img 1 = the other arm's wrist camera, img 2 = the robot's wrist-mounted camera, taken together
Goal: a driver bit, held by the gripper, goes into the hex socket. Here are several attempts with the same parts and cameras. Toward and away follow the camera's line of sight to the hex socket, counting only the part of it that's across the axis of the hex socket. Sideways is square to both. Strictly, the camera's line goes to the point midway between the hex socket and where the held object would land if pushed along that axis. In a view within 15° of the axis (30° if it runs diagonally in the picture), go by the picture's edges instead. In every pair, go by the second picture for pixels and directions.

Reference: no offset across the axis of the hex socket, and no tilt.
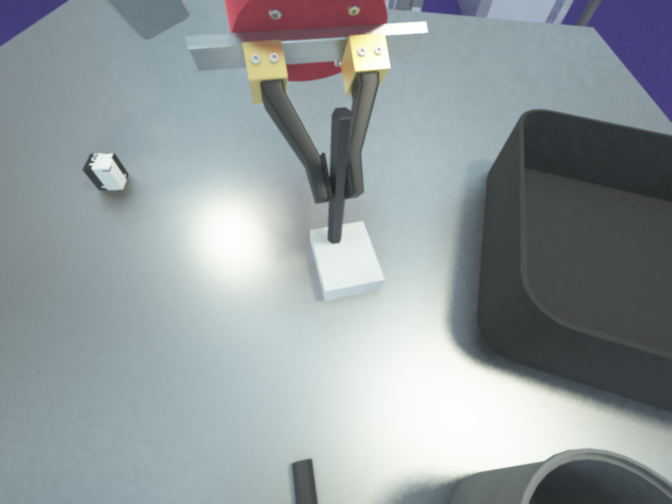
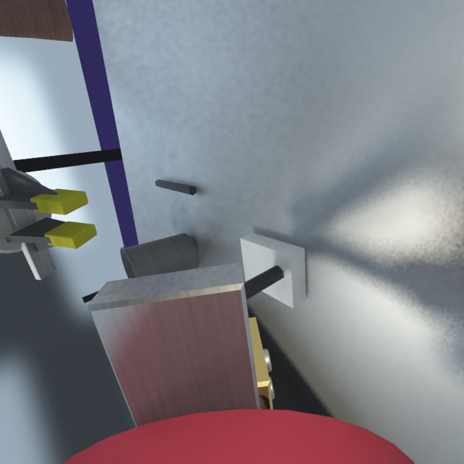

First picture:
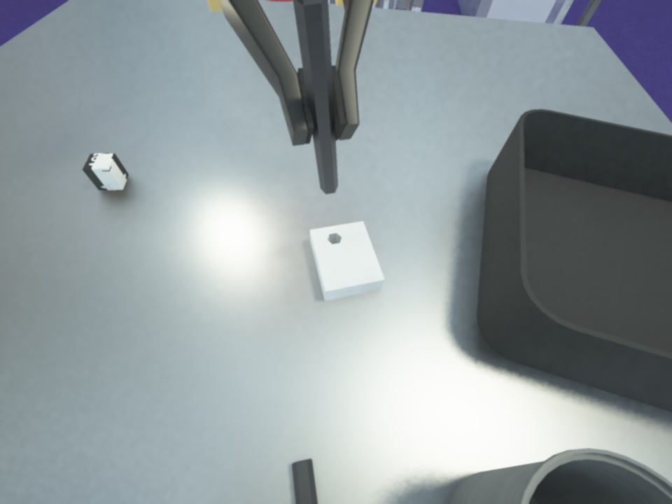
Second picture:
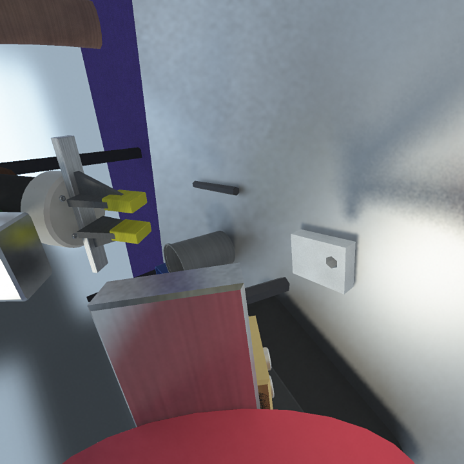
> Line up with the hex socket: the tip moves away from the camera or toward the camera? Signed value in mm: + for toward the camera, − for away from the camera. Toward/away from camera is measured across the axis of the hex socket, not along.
-2.5
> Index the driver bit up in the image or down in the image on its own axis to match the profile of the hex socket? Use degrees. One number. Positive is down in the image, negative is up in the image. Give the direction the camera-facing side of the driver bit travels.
-4.1
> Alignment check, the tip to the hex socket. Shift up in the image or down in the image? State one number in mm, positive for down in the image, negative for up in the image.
3.8

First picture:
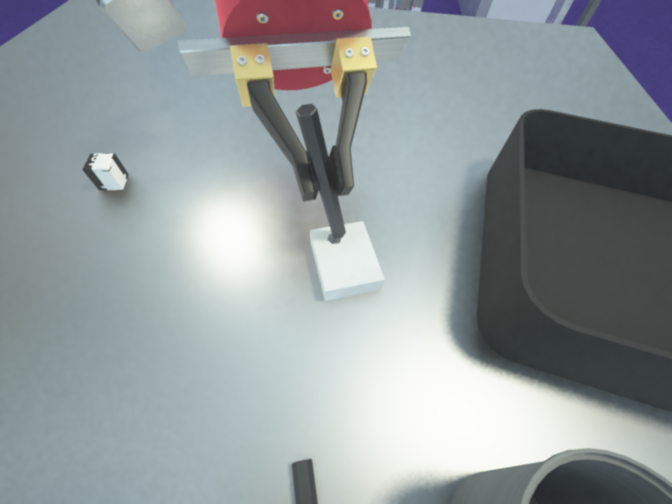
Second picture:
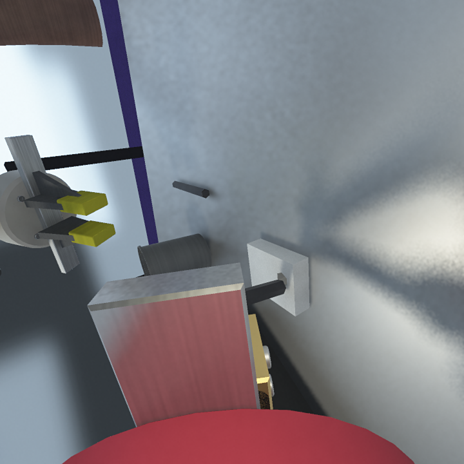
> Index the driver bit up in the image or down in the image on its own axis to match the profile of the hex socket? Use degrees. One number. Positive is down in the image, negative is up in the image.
-16.1
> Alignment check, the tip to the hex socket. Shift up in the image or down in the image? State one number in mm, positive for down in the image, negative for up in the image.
-3.3
